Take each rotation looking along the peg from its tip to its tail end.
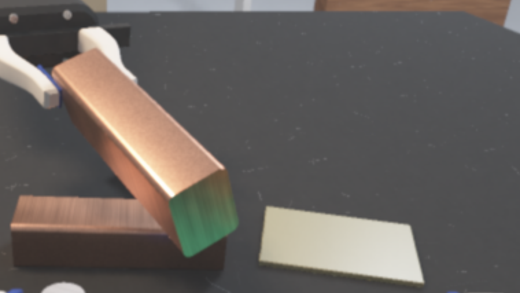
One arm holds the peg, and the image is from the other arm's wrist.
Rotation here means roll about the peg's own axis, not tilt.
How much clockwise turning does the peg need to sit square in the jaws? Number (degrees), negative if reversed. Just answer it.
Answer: +22
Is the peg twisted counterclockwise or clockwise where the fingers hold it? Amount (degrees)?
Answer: 22° counterclockwise
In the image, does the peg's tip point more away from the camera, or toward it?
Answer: Toward
